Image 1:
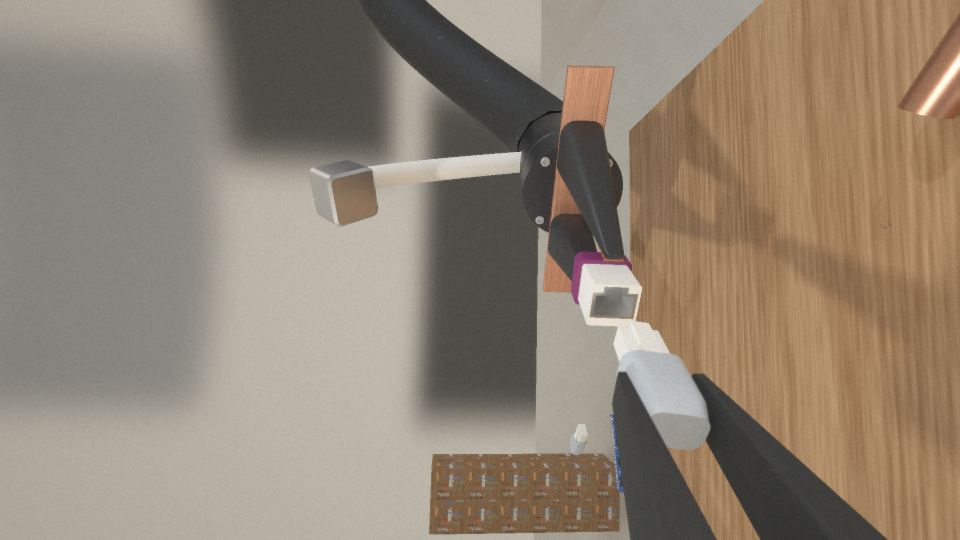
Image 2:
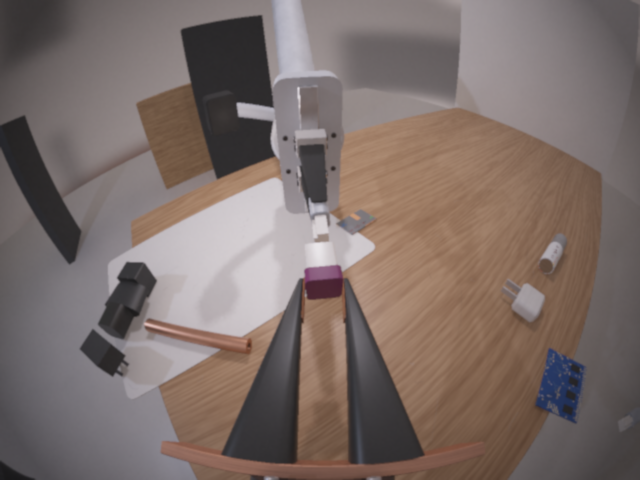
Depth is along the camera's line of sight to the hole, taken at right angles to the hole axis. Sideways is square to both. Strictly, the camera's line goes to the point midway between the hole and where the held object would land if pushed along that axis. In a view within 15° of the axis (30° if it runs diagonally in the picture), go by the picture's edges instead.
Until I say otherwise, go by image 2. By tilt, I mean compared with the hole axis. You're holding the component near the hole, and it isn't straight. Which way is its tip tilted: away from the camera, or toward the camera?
away

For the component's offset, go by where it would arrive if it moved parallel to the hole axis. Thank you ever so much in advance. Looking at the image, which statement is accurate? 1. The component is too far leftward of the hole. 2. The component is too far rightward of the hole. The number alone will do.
2

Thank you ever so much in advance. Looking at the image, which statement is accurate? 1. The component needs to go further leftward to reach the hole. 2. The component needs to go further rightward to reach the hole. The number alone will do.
1

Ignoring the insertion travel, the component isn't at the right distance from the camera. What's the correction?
Bring it closer to the camera.
